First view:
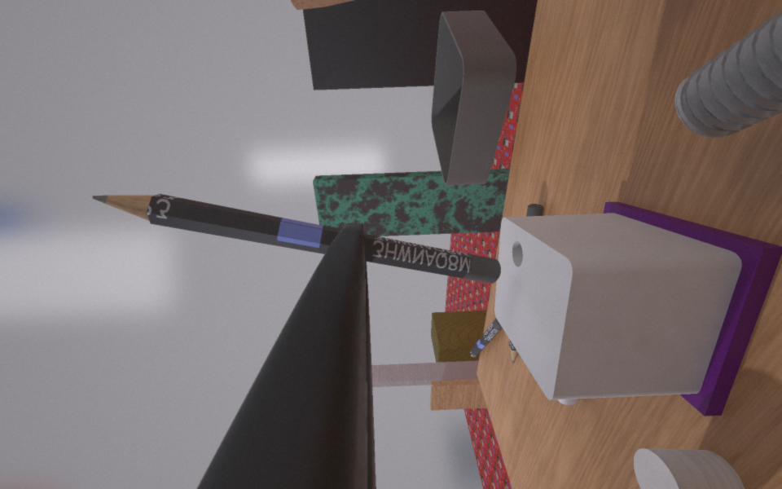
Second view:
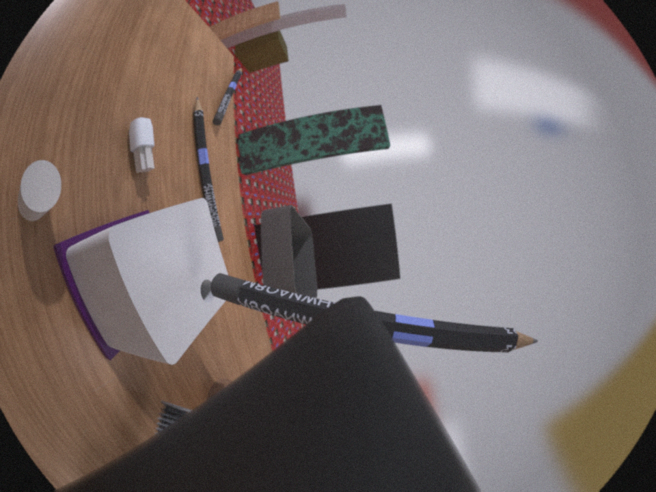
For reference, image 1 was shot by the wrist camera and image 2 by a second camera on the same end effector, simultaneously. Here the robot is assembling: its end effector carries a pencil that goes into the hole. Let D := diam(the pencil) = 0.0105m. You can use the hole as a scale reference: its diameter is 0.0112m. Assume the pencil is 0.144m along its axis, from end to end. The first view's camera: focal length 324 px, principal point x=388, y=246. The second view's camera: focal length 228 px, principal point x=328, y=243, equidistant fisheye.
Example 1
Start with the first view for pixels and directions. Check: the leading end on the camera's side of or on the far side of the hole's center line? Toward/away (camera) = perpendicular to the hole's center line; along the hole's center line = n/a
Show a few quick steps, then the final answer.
The first view: leading end at x=495, y=271, hole at x=517, y=254
The second view: leading end at x=216, y=284, hole at x=207, y=291
Let g be the gap along the axis, d the offset away from the first view's camera, and s the offset downward in the first view
s ≈ 7.0 mm
In the first view it looks 9.0 mm out along the axis: 0.93 g + 0.37 d - 0.01 s = 9.0
In the second view it looks -2.6 mm across the axis (down is positive): -0.76 d - 0.65 s = -2.6
Solving: g = 10.8 mm, d = -2.6 mm
Final answer: Camera's side

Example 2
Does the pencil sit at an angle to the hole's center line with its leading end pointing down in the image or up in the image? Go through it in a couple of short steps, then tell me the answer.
Leading end at x=495, y=271
50 mm back along its center line: x=380, y=250
If it were straight, that would be at x=375, y=276
The difference has a component of 25.4 px up in the image
At about 2.5 px/mm, that's 25.4 / 2.5 = 10.2 mm
Its back end leans asin(10.2 / 50) = 12° that way, so its leading end points down in the image
Final answer: Down

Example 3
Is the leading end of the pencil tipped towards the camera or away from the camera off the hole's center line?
Away
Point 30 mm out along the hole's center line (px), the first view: x=447, y=256
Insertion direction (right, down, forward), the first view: [1.00, -0.04, 0.01]
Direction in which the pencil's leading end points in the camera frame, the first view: [0.96, 0.18, 0.23]
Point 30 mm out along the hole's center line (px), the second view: x=263, y=287
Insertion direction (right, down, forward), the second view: [-0.98, 0.14, 0.12]
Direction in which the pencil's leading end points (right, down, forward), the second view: [-0.97, -0.18, 0.17]
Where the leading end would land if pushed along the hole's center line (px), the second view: x=198, y=285
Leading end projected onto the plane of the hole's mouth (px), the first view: x=520, y=270

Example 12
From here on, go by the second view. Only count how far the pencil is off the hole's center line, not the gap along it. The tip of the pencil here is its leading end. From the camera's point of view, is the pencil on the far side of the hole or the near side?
The near side

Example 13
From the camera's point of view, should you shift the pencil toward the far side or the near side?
The far side

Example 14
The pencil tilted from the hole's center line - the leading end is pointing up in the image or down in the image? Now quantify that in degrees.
18 degrees up
